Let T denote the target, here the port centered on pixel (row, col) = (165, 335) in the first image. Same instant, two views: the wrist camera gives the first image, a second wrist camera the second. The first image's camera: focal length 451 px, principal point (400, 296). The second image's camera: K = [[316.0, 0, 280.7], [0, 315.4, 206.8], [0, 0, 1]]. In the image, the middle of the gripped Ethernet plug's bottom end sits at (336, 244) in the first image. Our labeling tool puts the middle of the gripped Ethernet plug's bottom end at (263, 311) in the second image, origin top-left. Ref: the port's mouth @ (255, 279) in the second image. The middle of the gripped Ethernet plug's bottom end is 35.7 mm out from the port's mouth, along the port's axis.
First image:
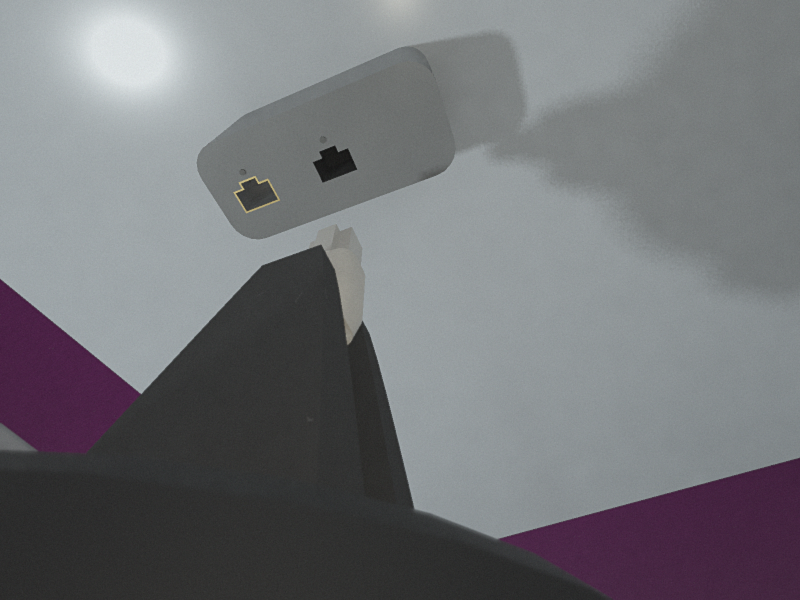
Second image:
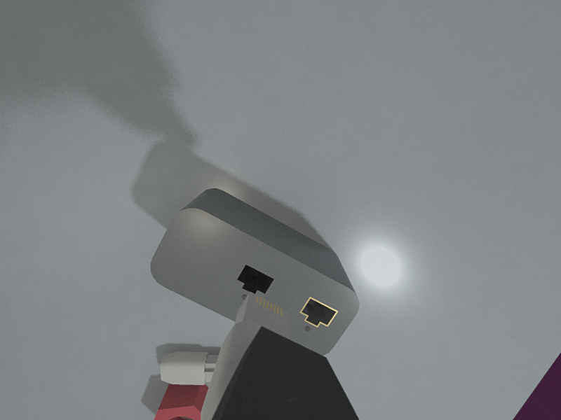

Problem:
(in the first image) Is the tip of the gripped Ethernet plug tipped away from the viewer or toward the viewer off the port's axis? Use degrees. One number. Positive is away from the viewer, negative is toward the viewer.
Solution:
2
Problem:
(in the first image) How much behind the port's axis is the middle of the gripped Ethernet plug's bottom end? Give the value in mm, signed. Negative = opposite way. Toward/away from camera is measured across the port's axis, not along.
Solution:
7
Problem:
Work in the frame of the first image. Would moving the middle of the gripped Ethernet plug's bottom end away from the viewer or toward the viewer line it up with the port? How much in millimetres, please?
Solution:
7 mm toward
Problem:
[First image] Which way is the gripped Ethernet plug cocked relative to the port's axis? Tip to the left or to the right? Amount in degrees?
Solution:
1 deg left
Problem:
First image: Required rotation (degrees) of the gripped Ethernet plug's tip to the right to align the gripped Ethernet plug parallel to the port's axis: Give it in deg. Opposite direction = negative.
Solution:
1
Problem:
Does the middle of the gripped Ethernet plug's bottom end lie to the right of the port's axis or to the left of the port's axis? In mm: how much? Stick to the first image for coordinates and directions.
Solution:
7 mm right
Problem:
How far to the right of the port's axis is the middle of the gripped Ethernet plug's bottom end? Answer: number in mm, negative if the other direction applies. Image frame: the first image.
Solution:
7
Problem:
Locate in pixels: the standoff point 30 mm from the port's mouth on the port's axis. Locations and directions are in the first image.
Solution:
(321, 203)
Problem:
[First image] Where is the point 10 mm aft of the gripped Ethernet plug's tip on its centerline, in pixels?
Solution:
(333, 263)
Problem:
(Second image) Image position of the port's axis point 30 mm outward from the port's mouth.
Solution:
(248, 327)
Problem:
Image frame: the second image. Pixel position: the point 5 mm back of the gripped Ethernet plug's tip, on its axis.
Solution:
(262, 322)
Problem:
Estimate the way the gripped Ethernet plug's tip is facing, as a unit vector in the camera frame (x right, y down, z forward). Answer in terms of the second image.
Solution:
[0.02, -0.23, 0.97]
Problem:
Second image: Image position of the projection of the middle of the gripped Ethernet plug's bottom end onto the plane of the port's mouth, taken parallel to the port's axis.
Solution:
(267, 257)
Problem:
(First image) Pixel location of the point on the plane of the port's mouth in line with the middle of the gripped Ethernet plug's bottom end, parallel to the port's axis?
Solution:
(349, 193)
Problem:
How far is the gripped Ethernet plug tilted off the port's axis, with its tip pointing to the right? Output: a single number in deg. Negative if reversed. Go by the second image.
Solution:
2
